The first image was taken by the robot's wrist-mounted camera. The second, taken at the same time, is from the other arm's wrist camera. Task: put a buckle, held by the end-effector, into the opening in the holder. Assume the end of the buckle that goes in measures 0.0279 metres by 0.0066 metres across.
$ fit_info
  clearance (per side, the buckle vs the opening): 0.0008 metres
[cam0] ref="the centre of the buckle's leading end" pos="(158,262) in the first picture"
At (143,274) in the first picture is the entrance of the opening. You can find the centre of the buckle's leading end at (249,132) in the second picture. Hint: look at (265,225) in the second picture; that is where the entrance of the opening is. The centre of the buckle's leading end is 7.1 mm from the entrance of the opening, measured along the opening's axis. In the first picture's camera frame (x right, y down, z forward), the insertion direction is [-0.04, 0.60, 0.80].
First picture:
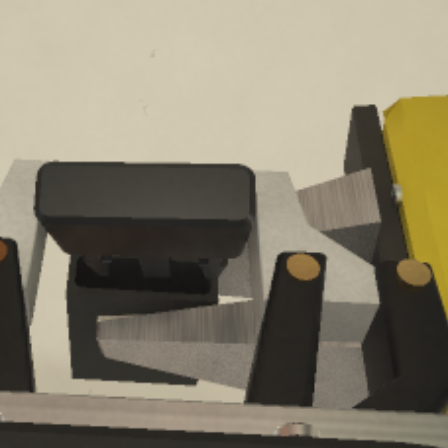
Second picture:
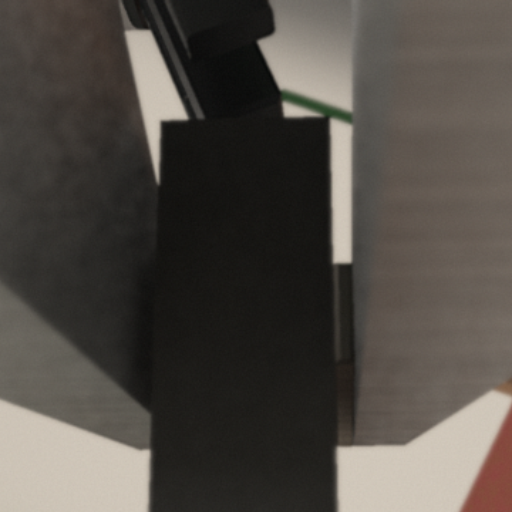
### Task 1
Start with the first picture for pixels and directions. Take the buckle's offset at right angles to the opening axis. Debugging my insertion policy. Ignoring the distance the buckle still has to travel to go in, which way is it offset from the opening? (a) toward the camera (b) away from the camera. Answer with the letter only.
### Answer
a
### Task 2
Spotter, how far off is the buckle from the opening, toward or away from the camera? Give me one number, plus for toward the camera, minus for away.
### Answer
+1 mm
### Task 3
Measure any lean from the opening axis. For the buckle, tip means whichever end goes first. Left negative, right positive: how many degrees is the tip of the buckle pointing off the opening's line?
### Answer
4.0°
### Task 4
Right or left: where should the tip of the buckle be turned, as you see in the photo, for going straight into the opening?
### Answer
left
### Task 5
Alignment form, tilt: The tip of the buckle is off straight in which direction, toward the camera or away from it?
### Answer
The tip is off straight by 21.7° away from the camera.
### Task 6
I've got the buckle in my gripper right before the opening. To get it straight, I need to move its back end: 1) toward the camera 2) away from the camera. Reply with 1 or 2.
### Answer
2
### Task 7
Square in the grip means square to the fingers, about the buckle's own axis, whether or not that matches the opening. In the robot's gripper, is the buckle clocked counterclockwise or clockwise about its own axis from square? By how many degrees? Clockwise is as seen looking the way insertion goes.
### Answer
counterclockwise, 0.6°
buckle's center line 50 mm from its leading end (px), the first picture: (144,193)
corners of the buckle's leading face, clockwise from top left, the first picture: (99,245), (218,248), (218,279), (97,276)
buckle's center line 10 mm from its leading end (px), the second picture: (209,42)
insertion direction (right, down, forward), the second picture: [0.01, 0.97, -0.24]
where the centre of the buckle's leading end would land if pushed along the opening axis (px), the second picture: (249,210)
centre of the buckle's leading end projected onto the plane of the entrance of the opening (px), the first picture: (156,279)
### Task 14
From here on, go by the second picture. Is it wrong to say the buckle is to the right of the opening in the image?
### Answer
Yes
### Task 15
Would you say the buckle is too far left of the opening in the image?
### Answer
Yes
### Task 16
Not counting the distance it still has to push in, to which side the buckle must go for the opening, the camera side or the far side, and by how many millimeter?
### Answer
To the far side, 3 mm.
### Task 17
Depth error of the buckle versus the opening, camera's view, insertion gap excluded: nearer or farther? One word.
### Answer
nearer
